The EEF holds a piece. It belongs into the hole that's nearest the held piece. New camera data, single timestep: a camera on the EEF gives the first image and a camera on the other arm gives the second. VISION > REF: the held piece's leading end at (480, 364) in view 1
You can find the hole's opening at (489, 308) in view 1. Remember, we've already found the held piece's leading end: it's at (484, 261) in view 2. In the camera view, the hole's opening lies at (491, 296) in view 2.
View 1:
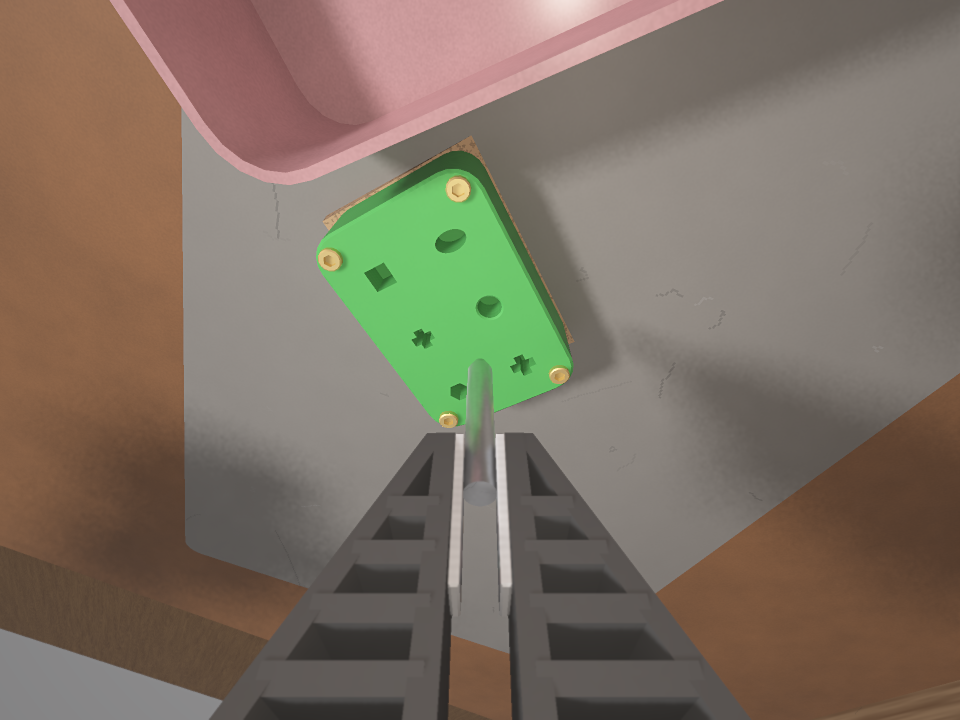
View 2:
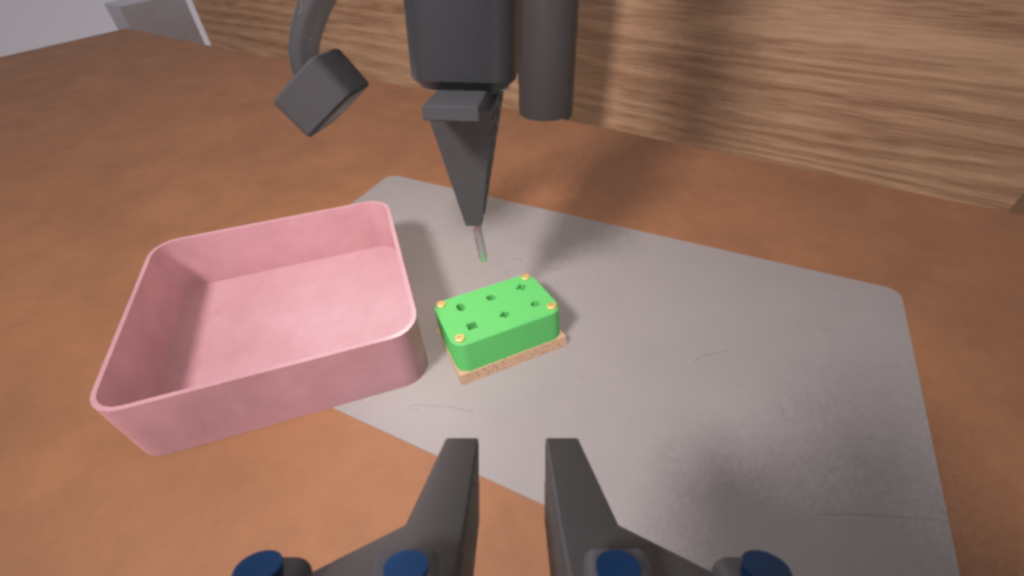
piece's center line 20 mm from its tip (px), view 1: (480, 416)
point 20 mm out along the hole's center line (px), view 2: (488, 272)
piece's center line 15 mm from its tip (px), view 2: (479, 240)
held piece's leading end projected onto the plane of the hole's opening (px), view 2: (489, 299)
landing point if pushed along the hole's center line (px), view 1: (481, 304)

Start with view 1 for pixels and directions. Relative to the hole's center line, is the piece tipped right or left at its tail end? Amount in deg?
1 degree right

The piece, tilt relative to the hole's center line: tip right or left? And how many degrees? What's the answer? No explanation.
1 degree left

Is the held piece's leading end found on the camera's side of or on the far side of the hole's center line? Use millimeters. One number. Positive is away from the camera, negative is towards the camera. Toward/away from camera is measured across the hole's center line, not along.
-1

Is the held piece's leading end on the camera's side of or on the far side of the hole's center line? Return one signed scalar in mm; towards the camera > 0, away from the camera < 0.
1

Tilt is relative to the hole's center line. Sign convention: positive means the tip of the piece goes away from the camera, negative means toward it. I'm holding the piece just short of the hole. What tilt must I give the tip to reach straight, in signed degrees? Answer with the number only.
-3

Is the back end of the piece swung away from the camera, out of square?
No

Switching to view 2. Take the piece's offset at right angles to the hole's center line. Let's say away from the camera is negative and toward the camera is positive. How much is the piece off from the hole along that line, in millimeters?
+2 mm

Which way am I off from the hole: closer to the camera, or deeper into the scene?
Closer to the camera.

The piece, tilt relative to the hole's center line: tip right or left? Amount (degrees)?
3 degrees right
